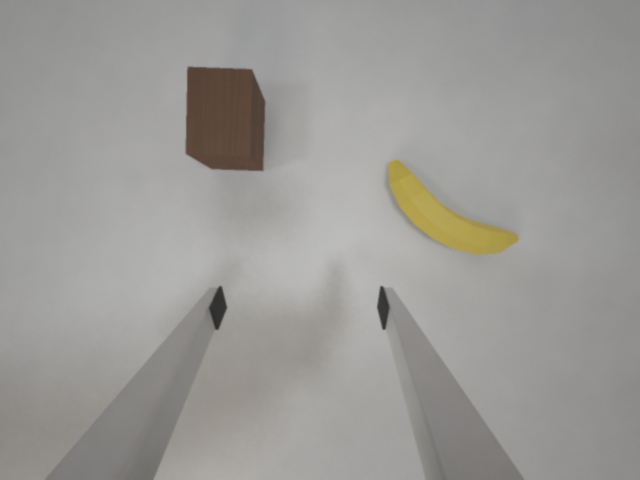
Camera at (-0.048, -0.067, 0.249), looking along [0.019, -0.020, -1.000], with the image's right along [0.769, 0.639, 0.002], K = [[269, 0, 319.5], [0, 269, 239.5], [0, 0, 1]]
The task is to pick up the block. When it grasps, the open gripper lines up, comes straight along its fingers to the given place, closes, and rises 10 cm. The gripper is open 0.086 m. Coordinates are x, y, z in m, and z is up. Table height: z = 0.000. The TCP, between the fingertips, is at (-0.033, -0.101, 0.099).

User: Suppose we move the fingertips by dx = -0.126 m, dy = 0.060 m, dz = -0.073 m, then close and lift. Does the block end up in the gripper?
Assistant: Yes

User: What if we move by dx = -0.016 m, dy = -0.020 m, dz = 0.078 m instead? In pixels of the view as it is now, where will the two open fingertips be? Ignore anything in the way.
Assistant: (32, 384) and (348, 383)

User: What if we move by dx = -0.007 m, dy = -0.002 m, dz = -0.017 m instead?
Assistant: (223, 286) and (361, 285)
